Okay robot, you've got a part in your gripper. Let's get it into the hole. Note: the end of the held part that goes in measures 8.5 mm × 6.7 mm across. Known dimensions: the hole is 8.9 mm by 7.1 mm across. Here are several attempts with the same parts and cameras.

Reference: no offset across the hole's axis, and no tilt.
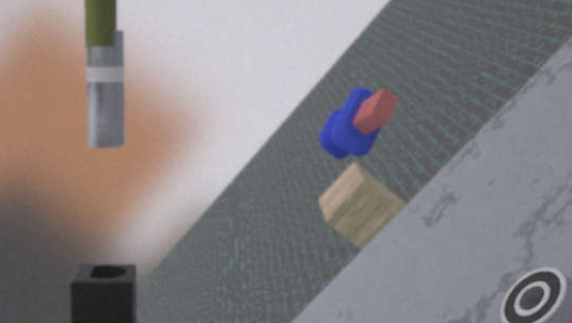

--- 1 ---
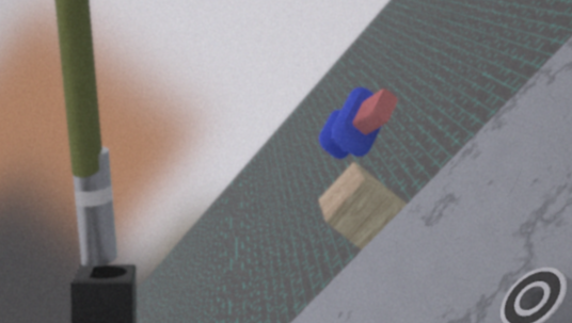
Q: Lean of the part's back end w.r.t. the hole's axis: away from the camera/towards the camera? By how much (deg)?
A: Towards, 6.6°
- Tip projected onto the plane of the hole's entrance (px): [96, 272]

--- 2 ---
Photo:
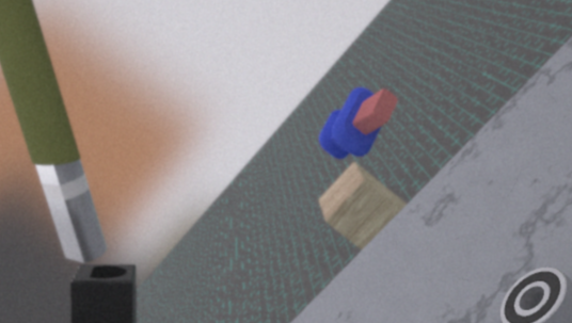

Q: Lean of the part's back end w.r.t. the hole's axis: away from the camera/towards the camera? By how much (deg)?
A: Towards, 3.8°

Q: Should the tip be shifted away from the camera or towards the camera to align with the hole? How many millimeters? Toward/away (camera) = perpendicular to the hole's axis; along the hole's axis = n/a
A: Away, 8.0 mm
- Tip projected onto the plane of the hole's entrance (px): [86, 285]

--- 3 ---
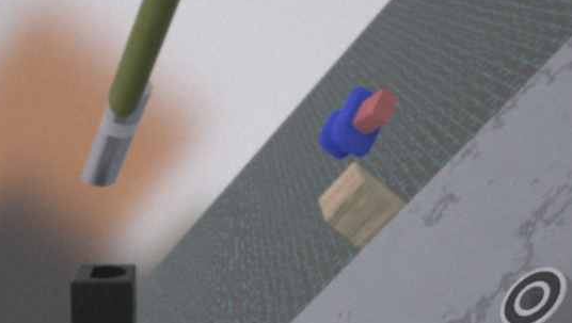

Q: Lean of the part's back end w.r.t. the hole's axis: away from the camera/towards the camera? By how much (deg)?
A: Towards, 30.6°

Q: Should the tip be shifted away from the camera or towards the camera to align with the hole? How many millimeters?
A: Towards, 0.2 mm
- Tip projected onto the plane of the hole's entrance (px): [97, 271]

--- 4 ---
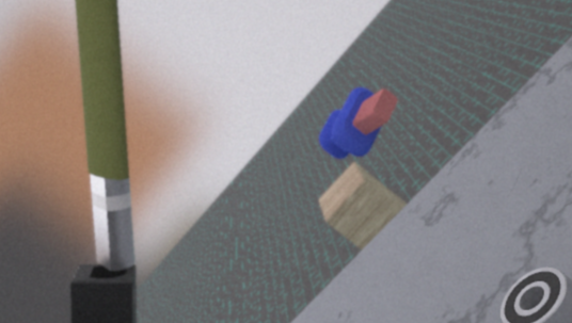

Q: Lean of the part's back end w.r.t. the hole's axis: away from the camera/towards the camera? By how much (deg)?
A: Towards, 1.7°

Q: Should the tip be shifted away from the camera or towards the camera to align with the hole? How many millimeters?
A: Towards, 4.1 mm
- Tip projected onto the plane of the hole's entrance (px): [114, 265]

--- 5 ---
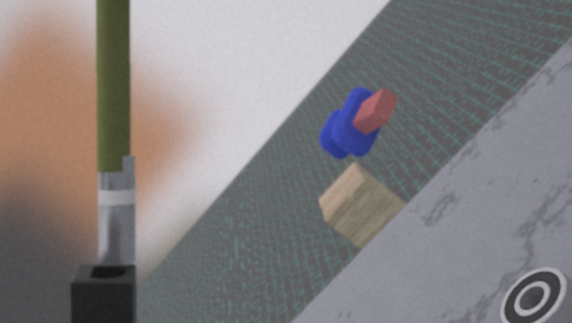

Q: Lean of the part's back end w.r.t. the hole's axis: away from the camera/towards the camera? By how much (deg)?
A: Away, 4.8°

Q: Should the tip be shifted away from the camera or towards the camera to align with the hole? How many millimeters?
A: Towards, 4.3 mm
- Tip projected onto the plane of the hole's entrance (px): [114, 265]

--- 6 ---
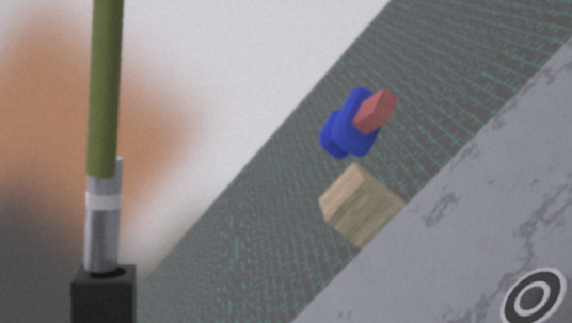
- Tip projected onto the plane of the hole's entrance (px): [96, 271]

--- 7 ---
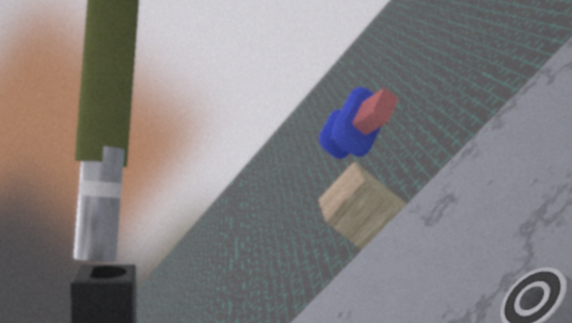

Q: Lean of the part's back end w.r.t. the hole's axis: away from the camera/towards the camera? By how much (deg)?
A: Away, 11.9°

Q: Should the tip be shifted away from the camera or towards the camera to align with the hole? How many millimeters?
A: Away, 1.8 mm
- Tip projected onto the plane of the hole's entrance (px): [94, 275]
